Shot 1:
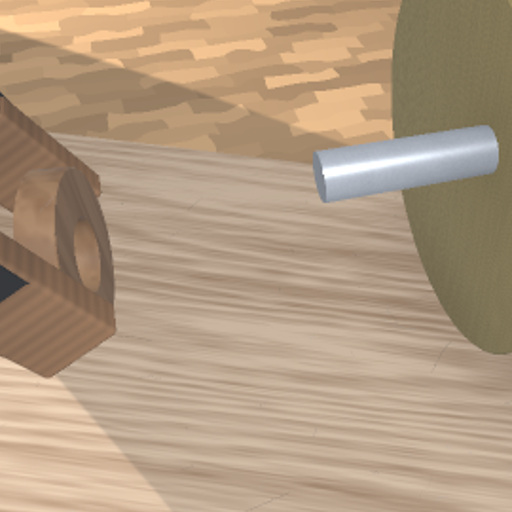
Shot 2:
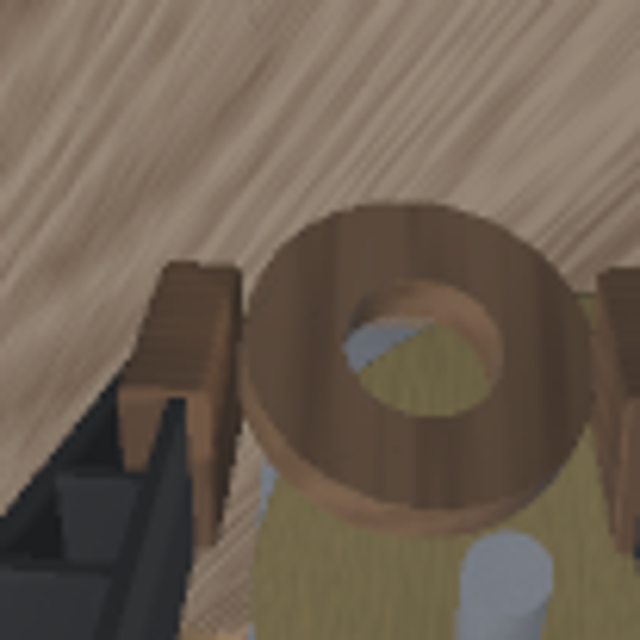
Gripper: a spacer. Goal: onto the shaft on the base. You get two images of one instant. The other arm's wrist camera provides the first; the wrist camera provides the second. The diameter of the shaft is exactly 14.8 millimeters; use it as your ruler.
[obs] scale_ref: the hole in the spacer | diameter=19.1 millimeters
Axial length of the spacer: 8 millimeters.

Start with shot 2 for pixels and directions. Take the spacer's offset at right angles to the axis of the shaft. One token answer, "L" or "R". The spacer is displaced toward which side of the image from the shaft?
L

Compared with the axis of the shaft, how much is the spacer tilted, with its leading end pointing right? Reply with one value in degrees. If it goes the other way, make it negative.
-10

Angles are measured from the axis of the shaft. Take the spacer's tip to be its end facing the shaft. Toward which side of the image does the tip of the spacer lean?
Left

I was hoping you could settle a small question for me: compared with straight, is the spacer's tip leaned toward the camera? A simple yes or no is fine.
Yes

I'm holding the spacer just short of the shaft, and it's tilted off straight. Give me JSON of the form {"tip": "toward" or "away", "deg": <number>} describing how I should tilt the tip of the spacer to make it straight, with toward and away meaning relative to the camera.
{"tip": "away", "deg": 2}
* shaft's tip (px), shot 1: [319, 177]
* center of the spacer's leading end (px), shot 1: [88, 255]
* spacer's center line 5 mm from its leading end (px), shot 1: [66, 257]
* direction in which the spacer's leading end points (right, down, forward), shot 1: [0.98, -0.10, 0.15]
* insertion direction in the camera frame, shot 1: [0.93, -0.22, 0.28]
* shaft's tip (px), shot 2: [507, 573]
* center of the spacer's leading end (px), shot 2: [411, 380]
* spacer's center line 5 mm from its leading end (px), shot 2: [419, 360]
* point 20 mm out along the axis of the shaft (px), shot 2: [515, 523]
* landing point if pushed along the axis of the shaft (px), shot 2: [410, 571]
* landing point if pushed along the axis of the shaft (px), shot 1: [334, 210]

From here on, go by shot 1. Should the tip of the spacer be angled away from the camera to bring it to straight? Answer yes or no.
yes

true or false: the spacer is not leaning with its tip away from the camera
true
